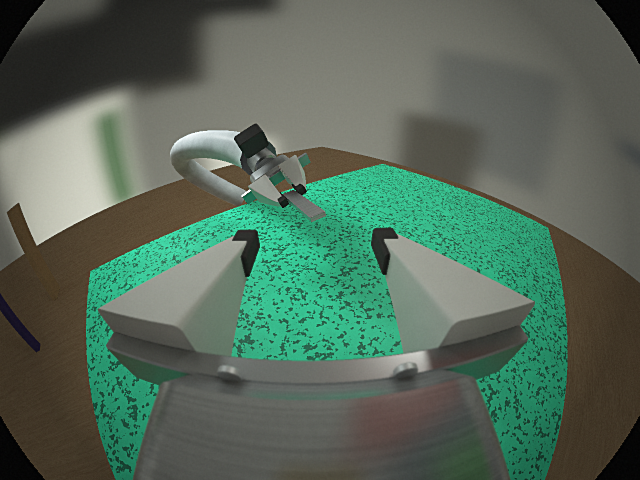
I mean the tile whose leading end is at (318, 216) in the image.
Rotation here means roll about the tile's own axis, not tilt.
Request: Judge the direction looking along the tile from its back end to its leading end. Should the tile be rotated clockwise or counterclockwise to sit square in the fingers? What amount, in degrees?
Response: Clockwise, 14.3°
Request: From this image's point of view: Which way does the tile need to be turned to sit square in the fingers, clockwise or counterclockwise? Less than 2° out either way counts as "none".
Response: Counterclockwise
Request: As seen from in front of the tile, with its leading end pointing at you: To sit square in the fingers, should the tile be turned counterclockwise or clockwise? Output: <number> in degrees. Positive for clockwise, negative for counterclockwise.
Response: -14.3
